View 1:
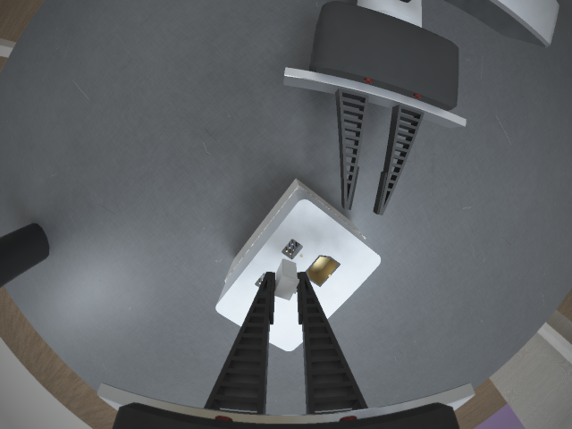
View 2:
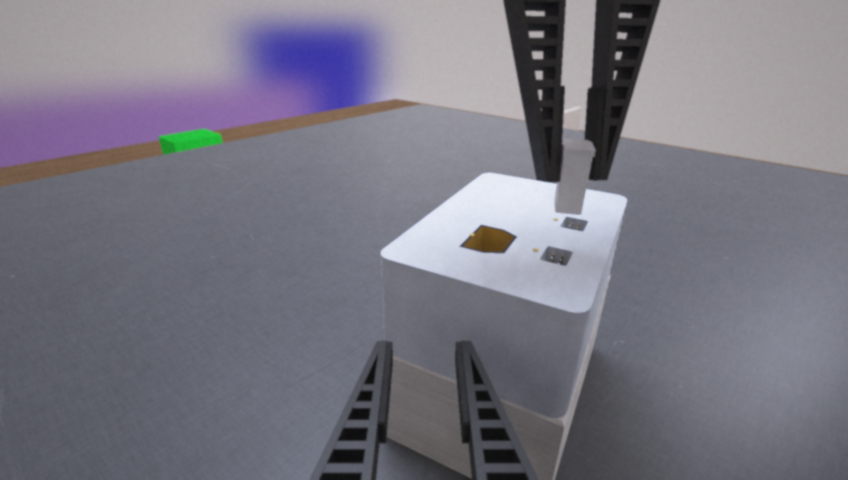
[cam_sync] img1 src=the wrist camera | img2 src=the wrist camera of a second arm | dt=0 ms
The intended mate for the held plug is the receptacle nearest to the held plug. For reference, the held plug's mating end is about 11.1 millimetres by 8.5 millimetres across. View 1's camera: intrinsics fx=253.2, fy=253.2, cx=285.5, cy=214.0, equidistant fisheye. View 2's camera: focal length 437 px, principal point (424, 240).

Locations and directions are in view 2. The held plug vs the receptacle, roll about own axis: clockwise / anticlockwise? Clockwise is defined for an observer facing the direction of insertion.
Anticlockwise
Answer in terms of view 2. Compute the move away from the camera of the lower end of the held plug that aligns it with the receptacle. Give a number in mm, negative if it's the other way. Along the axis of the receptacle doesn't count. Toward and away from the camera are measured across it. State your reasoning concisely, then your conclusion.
View 2: tip at (567, 208), receptacle at (556, 255)
View 1: tip at (285, 268), receptacle at (292, 249)
Let g be the gap along the axis, d the offset away from view 2's camera, and s the offset to the right in view 2
s ≈ 0.7 mm
In view 2 it looks 16.4 mm out along the axis: 0.89 g + 0.47 d = 16.4
In view 1 it looks 10.7 mm out along the axis: 0.38 g + 0.77 d - 0.51 s = 10.7
Solving: g = 14.7 mm, d = 7.1 mm
So: -7.1
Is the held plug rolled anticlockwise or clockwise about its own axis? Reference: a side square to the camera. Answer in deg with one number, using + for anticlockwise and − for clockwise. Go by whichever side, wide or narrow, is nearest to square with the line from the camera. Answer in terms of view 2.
7
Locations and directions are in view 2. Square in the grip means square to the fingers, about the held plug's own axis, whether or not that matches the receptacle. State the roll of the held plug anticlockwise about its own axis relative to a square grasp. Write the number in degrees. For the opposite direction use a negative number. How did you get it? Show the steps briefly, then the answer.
Across its tip, its midline runs from (554, 206) to (580, 209)
Square in the fingers, that would run from (555, 208) to (578, 207)
So it's rolled about 22° clockwise
So: -22
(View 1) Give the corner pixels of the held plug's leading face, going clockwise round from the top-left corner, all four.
(282, 257), (296, 263), (289, 278), (275, 273)
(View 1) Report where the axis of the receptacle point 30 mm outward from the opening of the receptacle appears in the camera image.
(294, 271)
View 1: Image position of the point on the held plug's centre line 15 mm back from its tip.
(286, 281)
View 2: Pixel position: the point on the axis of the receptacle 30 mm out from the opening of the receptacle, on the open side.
(571, 170)
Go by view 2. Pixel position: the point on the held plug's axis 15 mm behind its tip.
(574, 164)
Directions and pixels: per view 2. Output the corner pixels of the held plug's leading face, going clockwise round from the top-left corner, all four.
(553, 200), (578, 203), (581, 215), (554, 213)
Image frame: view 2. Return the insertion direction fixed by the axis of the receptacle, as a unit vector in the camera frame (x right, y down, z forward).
[-0.01, 0.89, 0.46]
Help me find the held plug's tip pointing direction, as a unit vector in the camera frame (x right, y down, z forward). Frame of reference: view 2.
[-0.01, 0.89, 0.45]
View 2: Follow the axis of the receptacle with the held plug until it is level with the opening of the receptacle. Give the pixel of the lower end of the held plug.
(560, 246)
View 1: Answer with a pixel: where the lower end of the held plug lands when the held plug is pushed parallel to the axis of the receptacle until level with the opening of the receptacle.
(285, 257)
